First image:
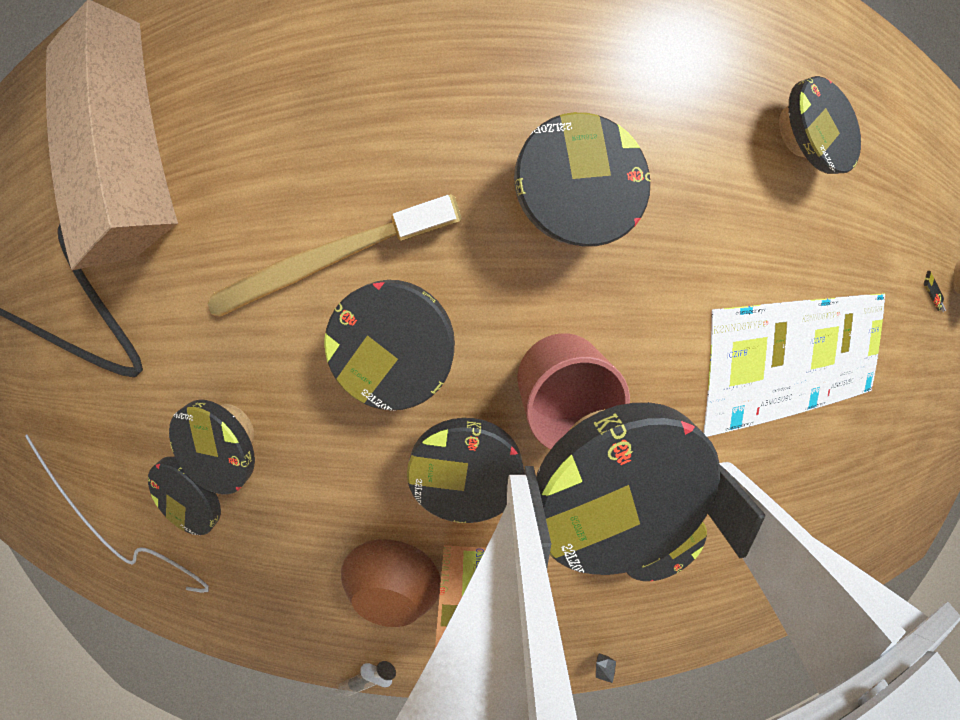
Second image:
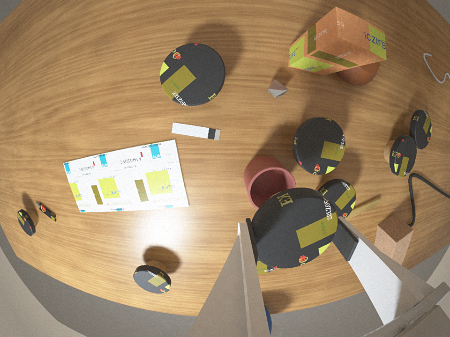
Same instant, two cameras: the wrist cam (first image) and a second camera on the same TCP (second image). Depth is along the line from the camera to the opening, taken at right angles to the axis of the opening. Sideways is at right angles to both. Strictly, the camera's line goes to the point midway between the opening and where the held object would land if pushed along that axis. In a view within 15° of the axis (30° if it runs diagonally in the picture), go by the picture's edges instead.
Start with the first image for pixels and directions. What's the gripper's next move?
It's lined up and straight, so push it straight in.

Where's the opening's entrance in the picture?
(580, 408)

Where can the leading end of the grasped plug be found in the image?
(603, 450)

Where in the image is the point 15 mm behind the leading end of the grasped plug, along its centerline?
(619, 479)

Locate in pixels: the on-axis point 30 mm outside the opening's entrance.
(604, 451)

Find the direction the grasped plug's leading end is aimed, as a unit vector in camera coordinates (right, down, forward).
[-0.02, -0.31, 0.95]

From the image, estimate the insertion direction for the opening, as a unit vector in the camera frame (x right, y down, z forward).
[-0.01, -0.31, 0.95]

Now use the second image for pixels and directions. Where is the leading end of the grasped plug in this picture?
(283, 210)

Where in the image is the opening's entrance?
(272, 191)

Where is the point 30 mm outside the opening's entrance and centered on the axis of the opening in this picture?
(283, 211)

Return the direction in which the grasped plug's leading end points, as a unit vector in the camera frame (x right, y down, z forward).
[0.00, -0.30, 0.95]

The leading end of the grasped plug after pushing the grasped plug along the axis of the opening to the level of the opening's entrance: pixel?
(272, 190)

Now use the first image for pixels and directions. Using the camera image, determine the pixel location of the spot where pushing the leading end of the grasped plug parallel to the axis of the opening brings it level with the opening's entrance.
(580, 409)

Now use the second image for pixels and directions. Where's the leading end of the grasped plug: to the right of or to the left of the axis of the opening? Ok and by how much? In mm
0 mm

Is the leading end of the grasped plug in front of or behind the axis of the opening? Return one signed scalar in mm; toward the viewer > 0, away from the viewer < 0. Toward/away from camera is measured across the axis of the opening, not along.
0
